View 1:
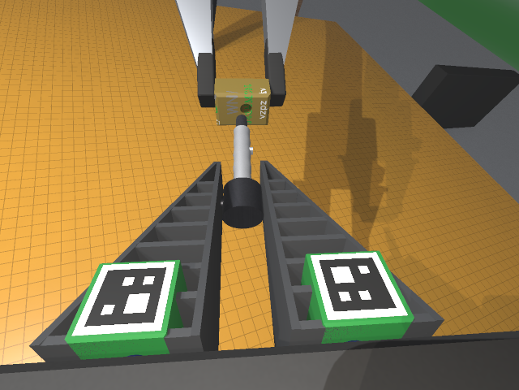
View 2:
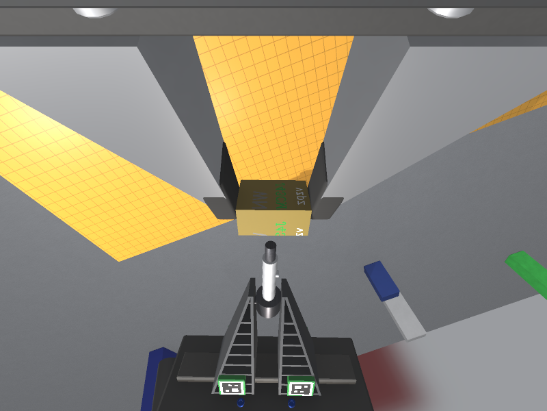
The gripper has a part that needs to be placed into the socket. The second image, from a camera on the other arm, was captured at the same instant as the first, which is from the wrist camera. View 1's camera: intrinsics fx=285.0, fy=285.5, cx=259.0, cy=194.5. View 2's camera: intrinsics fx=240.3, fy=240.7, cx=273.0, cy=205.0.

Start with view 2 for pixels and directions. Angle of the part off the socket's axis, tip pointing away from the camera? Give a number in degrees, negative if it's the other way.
0
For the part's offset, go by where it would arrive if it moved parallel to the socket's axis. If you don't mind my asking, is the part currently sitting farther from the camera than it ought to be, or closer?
closer
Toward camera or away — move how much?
2 mm away from the camera.
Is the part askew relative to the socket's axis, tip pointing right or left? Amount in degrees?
Right, 1 degree
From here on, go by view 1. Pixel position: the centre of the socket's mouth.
x=246, y=109
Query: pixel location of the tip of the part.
x=241, y=118
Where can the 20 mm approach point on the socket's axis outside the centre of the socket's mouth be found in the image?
x=247, y=132
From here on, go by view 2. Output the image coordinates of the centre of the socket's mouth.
x=276, y=223
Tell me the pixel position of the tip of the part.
x=270, y=244
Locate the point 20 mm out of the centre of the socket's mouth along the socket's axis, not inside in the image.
x=275, y=251
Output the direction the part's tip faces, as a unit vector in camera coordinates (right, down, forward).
[0.03, -0.76, -0.65]
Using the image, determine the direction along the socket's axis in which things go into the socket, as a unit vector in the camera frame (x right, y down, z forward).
[0.02, -0.77, -0.64]
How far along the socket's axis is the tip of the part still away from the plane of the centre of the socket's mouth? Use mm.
12 mm
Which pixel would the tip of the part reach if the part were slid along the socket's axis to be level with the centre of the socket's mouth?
x=271, y=227
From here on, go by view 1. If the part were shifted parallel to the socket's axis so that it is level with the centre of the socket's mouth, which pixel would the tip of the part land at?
x=241, y=105
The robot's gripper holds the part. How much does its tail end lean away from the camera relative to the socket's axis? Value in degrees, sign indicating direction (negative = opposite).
0
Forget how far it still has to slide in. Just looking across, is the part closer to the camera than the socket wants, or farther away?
closer
